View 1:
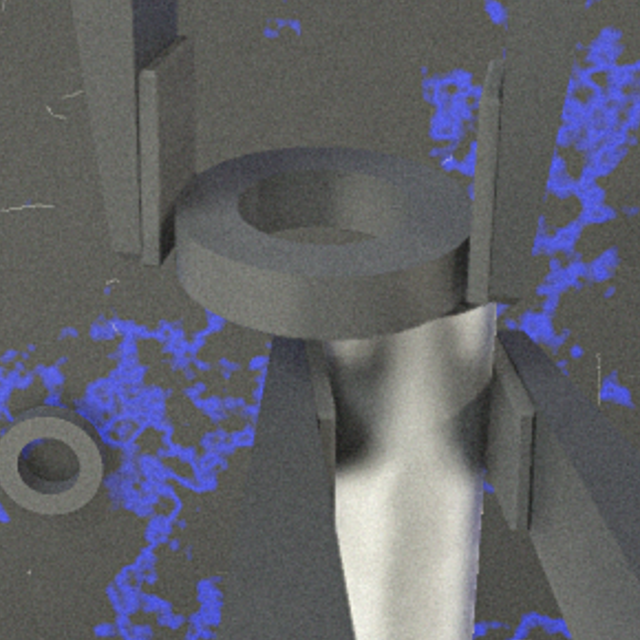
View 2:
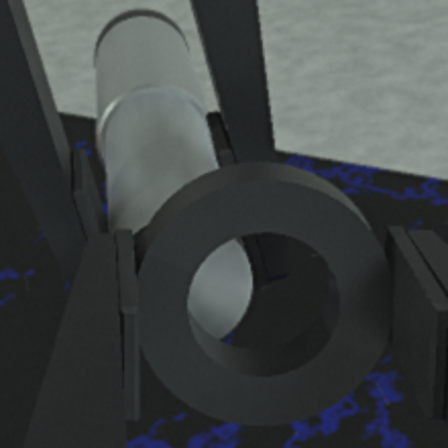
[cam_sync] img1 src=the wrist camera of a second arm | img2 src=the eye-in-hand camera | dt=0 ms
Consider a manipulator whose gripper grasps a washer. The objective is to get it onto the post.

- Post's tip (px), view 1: (412, 275)
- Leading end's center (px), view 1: (323, 265)
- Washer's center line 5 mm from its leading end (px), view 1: (324, 220)
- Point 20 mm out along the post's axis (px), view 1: (420, 87)
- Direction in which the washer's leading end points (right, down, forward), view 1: [0.01, 0.93, 0.36]
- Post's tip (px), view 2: (181, 283)
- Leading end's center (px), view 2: (256, 280)
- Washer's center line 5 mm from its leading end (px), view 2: (262, 298)
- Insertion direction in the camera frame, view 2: [-0.01, -0.16, 0.99]
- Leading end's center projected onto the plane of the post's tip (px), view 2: (256, 280)
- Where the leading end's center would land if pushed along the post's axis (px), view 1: (323, 266)
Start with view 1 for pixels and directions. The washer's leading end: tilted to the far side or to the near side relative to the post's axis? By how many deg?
0 degrees
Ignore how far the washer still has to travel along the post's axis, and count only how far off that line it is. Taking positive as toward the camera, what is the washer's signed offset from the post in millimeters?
-0.9 mm
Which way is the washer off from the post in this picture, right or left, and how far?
Left, 8.9 mm
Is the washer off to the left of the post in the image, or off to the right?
It's off to the left.
